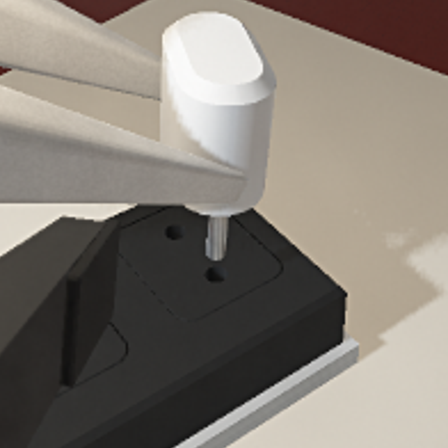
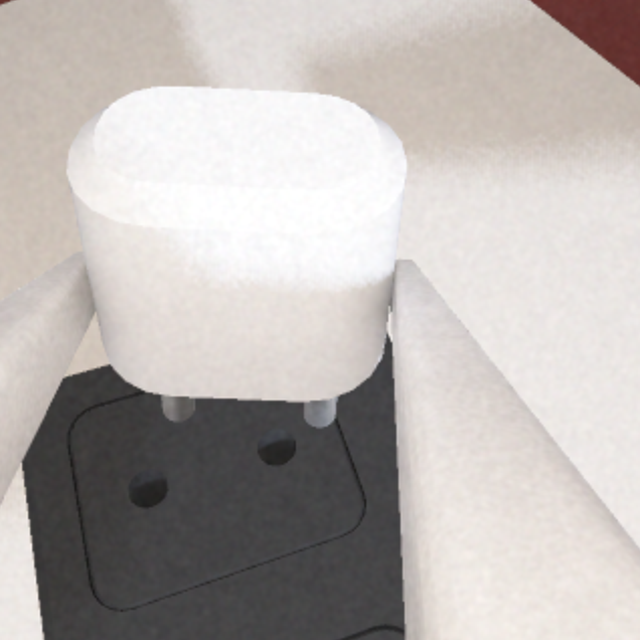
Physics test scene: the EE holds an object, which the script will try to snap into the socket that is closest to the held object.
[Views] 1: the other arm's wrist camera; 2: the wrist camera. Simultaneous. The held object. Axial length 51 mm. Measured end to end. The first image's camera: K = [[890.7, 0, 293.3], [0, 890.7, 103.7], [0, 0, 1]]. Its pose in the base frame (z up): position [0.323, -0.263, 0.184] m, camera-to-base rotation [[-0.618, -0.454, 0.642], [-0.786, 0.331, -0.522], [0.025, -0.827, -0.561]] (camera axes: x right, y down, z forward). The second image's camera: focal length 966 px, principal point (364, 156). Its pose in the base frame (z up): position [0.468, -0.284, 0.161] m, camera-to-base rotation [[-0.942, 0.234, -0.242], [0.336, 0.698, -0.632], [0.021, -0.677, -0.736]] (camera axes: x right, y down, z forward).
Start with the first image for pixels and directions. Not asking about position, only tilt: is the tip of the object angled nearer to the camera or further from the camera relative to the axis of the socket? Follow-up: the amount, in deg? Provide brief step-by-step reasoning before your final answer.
If it were straight, the object would be seen about 48° from end-on
It's seen about 47° from end-on
Its tail end leans 48 - 47 = 1° nearer to the camera, so its tip points further from the camera
Answer: 1 degree further
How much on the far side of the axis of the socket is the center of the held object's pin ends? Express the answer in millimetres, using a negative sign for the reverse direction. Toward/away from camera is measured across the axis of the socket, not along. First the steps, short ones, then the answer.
The first image: tip at (206, 227), socket at (195, 252)
The second image: tip at (249, 412), socket at (213, 467)
Let g be the gap along the axis, d the offset away from the first image's camera, and s the offset to the right in the first image
s ≈ 3.0 mm
In the first image it looks 5.8 mm out along the axis: 0.73 g + 0.69 d - 0.01 s = 5.8
In the second image it looks 6.2 mm across the axis (right is positive): -0.87 d + 0.48 s = 6.2
Solving: g = 13.2 mm, d = -5.5 mm
Answer: -5.5
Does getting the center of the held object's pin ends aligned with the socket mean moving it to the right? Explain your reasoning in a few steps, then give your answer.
Tip at (206, 227), socket at (195, 252)
Gap along the axis ≈ 13.2 mm
Pushed straight in, it lands at (208, 267)
Its miss has a component of 12.1 px to the right
Scale that way ≈ 4.02 px/mm
Offset = 12.1 / 4.02 = 3.0 mm
Answer: No
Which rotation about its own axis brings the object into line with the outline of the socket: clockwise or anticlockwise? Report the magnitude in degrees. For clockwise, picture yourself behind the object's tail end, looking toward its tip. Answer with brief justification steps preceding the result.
Across its tip, its midline runs from (197, 228) to (214, 226)
Matched to the socket, that would run from (199, 230) to (213, 224)
So it's rolled about 20° clockwise
Answer: 20 degrees anticlockwise
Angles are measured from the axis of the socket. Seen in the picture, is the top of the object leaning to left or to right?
right
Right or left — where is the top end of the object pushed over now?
It is pushed over to the right.
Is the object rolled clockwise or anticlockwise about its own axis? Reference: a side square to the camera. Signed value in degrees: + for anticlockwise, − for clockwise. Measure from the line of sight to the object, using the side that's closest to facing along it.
+16
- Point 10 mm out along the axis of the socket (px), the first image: (193, 222)
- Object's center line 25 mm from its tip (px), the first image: (212, 144)
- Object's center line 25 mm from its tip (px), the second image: (245, 297)
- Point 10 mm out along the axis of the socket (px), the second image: (206, 435)
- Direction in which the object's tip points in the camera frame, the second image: [-0.06, 0.73, 0.68]
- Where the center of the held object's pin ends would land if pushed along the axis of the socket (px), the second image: (255, 456)
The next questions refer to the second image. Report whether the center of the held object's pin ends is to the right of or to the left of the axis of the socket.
Right
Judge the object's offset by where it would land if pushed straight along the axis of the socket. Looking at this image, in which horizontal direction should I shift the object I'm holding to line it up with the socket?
To the left.
